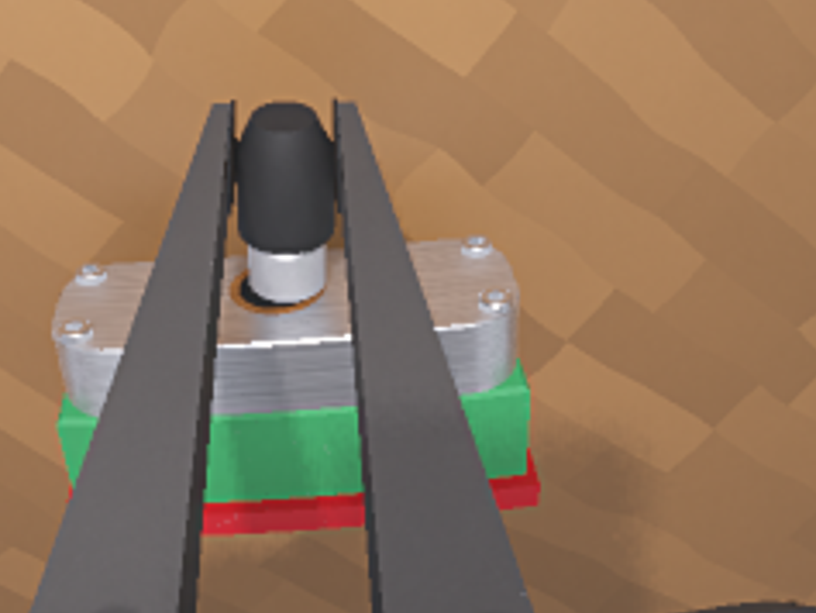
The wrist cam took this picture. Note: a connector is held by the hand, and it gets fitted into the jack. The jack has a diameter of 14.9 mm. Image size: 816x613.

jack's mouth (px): [277, 287]
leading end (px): [287, 287]
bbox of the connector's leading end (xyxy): [261, 271, 314, 303]
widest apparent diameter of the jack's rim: 77 px
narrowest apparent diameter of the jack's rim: 42 px
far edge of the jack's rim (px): [275, 266]
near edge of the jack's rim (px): [279, 308]
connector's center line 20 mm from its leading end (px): [285, 200]
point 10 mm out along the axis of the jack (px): [273, 243]

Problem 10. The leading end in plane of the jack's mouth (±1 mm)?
yes
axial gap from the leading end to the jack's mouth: 0.6 mm
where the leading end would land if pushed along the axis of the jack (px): [288, 290]
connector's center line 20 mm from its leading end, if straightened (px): [279, 196]
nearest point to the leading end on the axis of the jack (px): [277, 284]

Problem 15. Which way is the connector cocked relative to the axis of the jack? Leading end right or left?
left

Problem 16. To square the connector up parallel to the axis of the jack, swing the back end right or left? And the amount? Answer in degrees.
3° left

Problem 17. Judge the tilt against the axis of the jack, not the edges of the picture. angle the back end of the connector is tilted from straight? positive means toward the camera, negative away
+4°

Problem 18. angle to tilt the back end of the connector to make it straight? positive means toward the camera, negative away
-4°

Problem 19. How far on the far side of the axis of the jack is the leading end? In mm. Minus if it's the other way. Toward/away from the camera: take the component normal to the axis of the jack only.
-1.4
